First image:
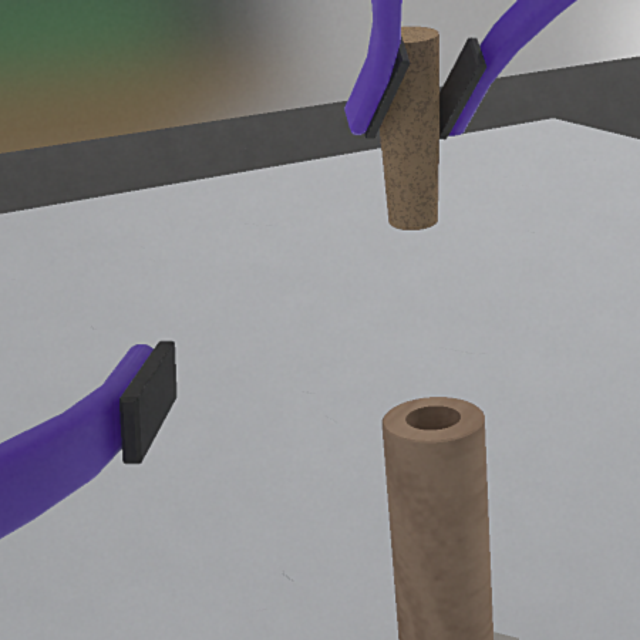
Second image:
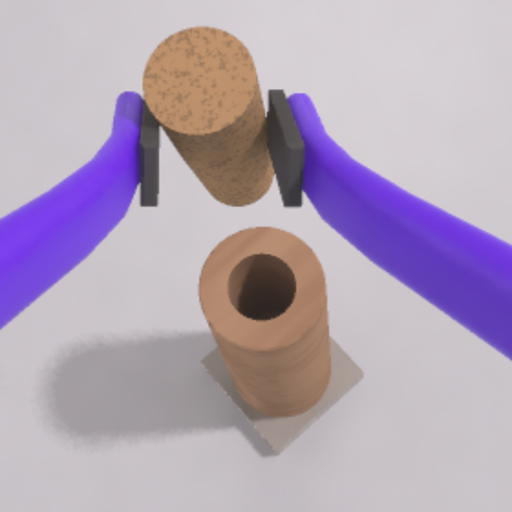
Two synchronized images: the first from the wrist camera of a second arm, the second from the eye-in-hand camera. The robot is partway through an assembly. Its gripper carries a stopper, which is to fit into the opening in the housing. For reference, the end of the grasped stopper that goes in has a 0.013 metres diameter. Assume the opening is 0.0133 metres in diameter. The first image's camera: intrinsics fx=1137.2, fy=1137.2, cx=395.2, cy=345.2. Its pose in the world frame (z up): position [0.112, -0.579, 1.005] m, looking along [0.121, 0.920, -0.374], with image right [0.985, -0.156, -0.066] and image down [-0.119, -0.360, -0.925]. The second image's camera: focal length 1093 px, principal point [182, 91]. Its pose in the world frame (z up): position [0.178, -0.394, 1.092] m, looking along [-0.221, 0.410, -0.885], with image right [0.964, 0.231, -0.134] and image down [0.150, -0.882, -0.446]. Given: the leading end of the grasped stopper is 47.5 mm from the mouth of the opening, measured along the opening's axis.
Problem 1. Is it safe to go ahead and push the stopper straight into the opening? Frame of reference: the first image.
No. Swing the stopper's rear end 7 degrees farther from the camera, pivoting on its bottom. Move the stopper 1.8 mm right and 3.9 mm closer to the camera. Then slide it straight in.
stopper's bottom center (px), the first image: [413, 220]
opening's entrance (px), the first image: [433, 417]
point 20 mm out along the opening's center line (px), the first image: [428, 339]
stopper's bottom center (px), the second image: [238, 171]
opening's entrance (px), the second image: [261, 286]
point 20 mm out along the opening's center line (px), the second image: [253, 254]
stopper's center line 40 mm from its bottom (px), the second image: [201, 84]
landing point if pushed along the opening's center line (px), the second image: [260, 265]
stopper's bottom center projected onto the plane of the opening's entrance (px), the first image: [425, 411]

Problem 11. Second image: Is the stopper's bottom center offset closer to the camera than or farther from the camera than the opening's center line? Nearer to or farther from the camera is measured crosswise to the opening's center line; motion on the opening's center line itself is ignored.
farther
